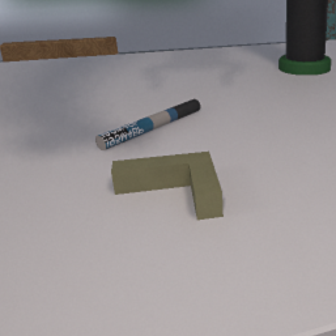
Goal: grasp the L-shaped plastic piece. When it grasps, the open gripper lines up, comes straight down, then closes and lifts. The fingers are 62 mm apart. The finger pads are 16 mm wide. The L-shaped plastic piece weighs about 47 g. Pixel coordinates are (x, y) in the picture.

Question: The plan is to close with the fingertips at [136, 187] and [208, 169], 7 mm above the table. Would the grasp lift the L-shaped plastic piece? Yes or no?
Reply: No
